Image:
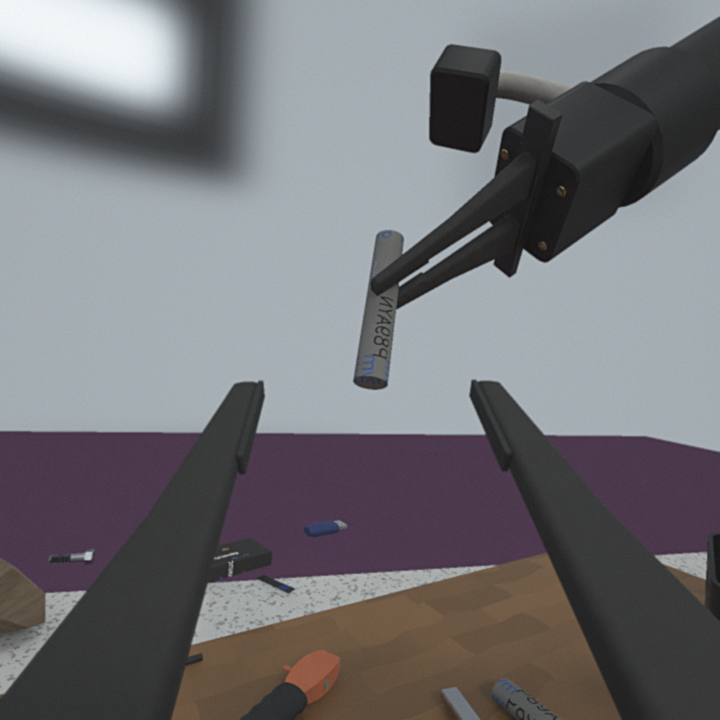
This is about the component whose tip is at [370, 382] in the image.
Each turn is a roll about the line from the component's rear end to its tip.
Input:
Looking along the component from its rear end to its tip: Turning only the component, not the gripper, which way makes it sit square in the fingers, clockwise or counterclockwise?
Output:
clockwise
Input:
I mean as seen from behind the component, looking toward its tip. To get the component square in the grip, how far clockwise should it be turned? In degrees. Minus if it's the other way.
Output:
5.3
